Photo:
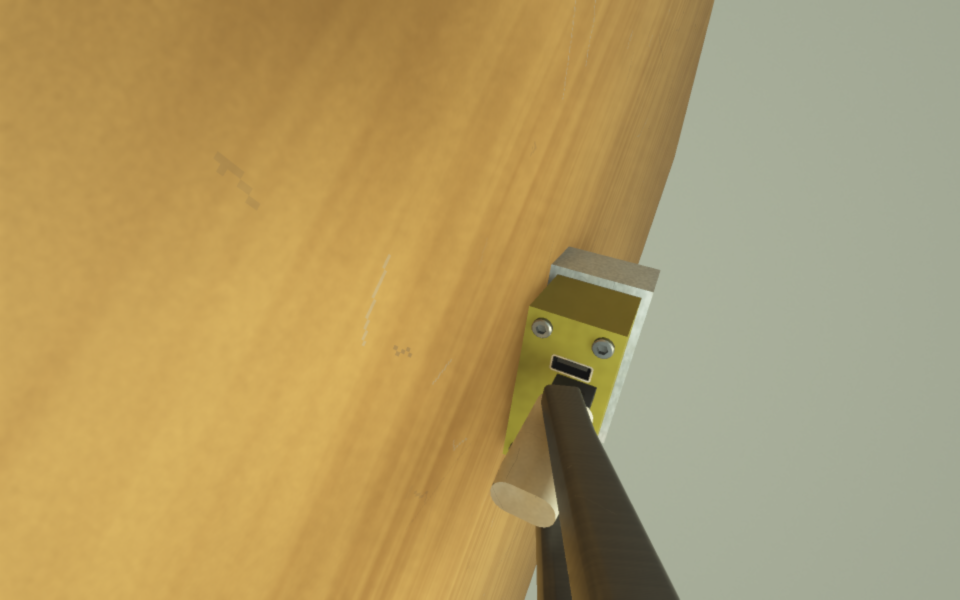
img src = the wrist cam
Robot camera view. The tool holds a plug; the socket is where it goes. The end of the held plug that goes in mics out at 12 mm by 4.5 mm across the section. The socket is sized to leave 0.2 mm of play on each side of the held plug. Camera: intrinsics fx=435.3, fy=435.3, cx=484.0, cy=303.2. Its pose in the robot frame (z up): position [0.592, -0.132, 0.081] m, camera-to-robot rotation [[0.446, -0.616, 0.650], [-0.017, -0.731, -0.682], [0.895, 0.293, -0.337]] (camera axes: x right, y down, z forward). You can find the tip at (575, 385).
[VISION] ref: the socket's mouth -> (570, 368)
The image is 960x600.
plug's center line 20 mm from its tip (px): (556, 428)
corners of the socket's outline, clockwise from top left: (553, 355), (592, 368), (588, 381), (550, 367)
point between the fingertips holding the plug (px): (554, 421)
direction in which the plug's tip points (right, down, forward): [0.42, -0.39, 0.82]
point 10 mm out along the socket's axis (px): (561, 385)
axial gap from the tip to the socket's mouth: 8 mm
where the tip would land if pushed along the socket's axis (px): (582, 371)
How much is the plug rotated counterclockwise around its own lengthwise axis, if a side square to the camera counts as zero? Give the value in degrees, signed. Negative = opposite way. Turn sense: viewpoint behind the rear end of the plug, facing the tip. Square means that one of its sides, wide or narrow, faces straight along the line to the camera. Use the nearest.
7
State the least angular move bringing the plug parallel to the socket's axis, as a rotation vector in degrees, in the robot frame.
[0, -1, 0]
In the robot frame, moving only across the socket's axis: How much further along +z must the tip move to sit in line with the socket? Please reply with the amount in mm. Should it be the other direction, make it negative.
-4
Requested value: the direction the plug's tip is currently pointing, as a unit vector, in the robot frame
[0.96, -0.28, -0.02]
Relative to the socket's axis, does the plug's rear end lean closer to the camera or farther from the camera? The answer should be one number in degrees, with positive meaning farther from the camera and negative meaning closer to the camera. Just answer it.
0
